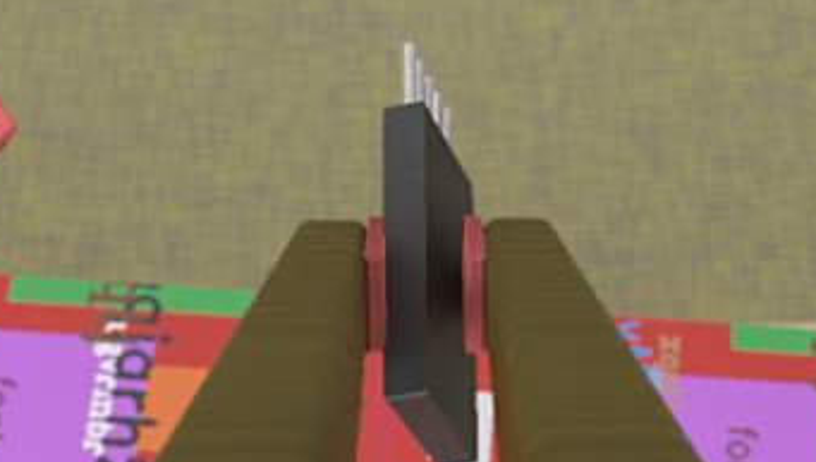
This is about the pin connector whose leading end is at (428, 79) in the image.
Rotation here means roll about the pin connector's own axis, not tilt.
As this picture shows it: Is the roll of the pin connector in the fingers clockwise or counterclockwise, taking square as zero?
counterclockwise
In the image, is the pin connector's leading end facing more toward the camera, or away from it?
away
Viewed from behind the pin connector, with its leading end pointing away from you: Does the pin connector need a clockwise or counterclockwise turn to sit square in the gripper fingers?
clockwise
